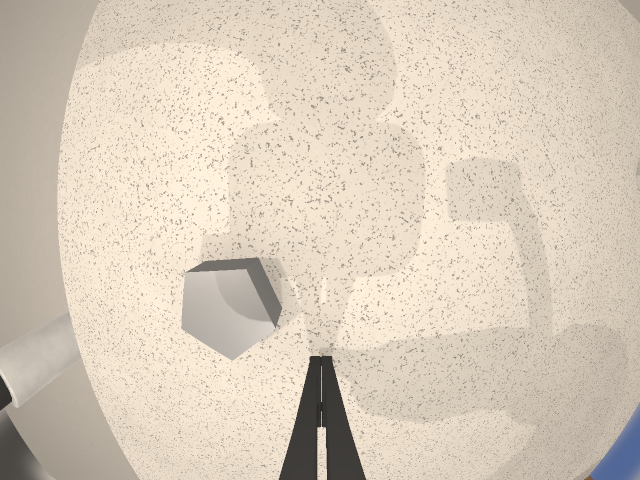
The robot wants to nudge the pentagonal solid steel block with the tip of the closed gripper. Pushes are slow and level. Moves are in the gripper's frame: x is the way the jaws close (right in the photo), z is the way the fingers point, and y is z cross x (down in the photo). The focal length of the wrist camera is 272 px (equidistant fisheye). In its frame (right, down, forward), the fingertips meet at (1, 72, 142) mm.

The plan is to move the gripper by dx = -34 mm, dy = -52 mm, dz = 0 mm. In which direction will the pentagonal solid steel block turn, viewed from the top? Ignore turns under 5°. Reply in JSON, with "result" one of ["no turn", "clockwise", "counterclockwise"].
{"result": "counterclockwise"}

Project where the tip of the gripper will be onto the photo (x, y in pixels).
(254, 281)

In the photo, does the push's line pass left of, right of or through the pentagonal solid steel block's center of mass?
Right of it

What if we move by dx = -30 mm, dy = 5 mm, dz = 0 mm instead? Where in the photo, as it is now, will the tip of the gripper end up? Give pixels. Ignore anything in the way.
(269, 372)
